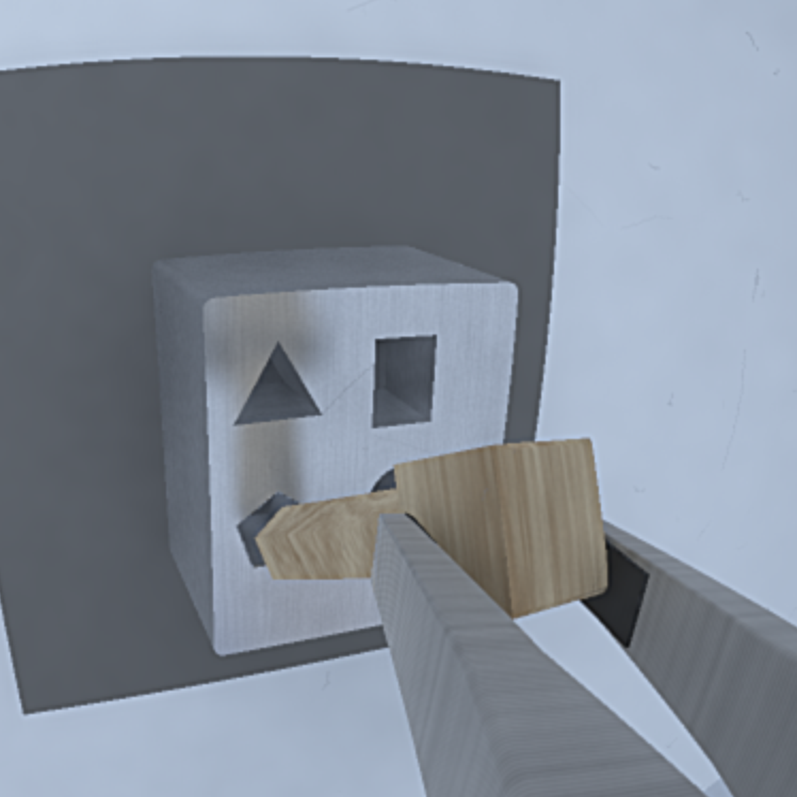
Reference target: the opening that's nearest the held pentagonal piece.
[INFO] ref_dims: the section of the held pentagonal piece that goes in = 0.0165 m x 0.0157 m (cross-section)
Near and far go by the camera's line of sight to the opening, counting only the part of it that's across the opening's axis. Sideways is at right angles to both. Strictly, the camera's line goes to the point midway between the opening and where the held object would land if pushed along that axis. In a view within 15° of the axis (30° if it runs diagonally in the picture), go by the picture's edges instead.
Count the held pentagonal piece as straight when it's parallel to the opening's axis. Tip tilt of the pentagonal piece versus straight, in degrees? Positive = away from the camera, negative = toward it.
+18°
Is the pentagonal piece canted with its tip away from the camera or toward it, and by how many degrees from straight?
Tip away from the camera, 18°
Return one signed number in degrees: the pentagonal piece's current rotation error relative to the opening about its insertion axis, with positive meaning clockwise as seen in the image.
5
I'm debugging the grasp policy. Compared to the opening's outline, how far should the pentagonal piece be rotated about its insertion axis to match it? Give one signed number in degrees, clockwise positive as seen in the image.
-5°
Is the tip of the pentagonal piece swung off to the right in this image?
No.
